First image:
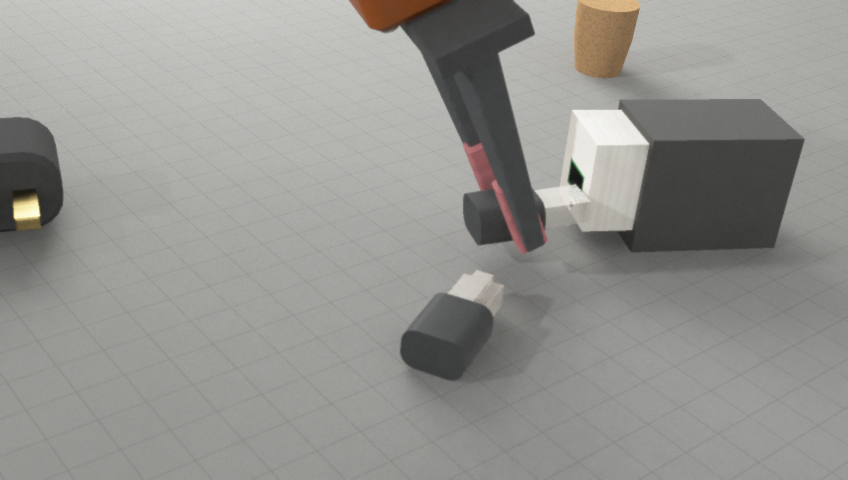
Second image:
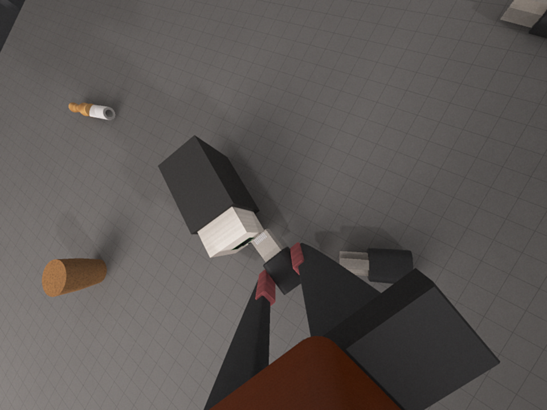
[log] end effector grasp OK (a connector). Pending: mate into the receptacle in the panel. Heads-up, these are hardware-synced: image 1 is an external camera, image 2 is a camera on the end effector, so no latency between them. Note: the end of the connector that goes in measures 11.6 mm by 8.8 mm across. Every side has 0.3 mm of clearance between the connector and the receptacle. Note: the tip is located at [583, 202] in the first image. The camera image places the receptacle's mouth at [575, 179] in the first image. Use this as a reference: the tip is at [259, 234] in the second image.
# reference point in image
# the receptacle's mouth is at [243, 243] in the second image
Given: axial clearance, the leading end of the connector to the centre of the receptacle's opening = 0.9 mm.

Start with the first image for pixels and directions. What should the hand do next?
Swing the connector's back end 7° toward the top of the picture, pivoting on its tip. Twist it 2° clockwise, as seen from its back end. Move the connector 7 mm toward the top of the picture and 9 mm to the far side. Then slide it straight in.

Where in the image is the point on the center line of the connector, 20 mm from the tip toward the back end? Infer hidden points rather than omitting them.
[519, 212]

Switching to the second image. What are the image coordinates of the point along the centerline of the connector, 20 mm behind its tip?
[280, 262]

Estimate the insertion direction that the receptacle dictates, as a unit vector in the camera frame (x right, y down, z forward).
[-0.51, -0.82, 0.26]

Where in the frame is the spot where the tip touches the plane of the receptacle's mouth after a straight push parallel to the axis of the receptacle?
[259, 233]

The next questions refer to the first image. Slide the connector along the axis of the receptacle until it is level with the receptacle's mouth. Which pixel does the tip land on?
[585, 202]

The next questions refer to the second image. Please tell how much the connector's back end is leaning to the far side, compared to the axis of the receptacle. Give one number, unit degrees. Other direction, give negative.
3

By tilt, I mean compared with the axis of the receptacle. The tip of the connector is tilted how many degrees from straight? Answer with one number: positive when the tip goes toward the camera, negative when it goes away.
+3°
